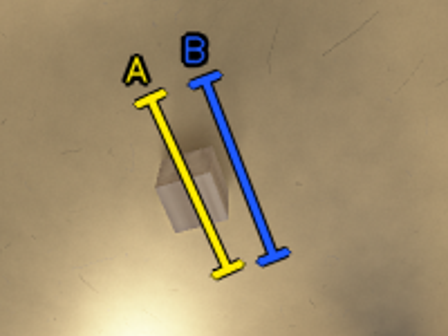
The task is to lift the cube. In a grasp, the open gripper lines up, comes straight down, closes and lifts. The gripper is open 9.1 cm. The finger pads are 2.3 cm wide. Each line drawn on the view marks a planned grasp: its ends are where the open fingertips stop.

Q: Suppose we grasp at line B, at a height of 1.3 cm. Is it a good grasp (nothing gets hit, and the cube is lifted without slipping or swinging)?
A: No.
